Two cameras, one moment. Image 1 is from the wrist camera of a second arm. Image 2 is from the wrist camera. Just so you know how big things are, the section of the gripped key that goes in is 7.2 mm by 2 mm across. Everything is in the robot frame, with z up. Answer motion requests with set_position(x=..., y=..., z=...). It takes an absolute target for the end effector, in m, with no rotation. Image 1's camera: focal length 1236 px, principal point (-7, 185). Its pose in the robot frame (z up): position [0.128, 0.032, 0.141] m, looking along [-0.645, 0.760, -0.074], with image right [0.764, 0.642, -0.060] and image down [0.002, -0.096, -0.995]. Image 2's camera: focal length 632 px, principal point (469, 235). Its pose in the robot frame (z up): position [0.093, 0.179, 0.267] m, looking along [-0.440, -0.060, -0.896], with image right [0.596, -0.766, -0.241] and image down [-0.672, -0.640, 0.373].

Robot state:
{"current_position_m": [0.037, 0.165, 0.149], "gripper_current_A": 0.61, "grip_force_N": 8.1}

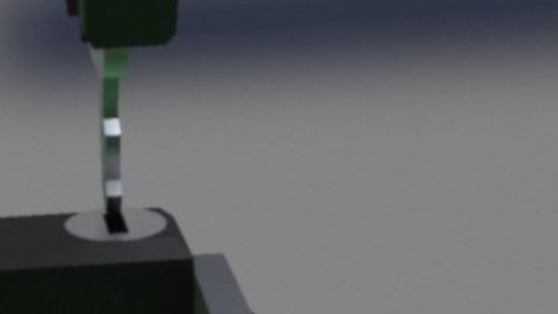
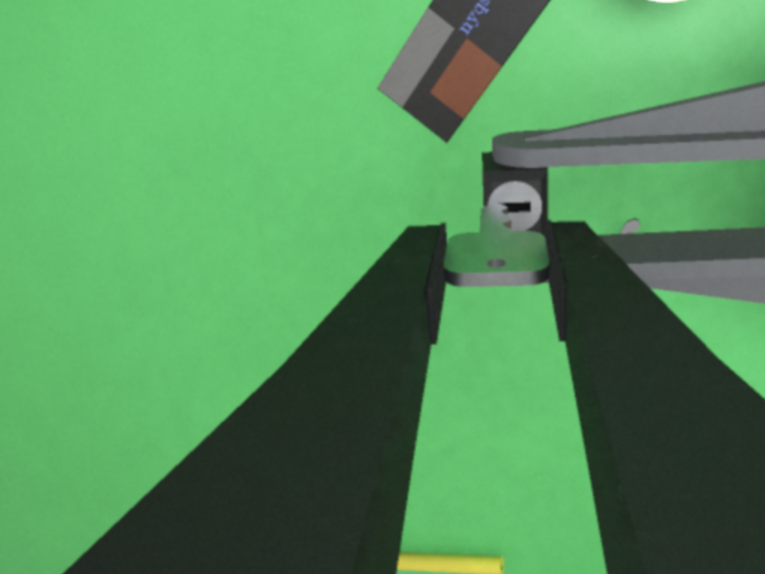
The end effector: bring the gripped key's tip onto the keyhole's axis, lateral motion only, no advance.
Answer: set_position(x=0.040, y=0.161, z=0.148)
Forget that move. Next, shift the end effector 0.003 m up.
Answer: set_position(x=0.037, y=0.165, z=0.152)
